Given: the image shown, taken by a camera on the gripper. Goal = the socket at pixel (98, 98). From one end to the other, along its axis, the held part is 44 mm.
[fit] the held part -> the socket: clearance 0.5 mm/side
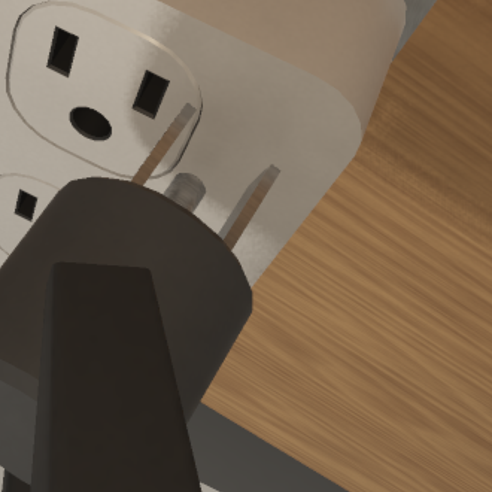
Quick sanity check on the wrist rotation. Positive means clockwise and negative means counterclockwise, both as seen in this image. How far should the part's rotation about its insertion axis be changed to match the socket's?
-8°
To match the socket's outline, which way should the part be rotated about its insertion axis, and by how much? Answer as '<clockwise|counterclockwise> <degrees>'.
counterclockwise 8
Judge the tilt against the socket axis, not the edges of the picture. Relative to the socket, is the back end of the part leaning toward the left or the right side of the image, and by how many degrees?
Toward the left side, 6 degrees
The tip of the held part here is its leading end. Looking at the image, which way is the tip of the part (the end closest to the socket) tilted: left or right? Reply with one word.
right
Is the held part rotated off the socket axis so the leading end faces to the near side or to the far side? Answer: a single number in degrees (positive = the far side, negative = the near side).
-4
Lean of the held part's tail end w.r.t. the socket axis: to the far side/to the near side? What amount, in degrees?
far side, 4°
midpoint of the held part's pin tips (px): [208, 164]
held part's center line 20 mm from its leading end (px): [132, 278]
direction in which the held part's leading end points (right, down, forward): [0.52, -0.73, 0.43]
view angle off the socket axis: 52°
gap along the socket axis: 2.6 mm
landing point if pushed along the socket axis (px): [215, 149]
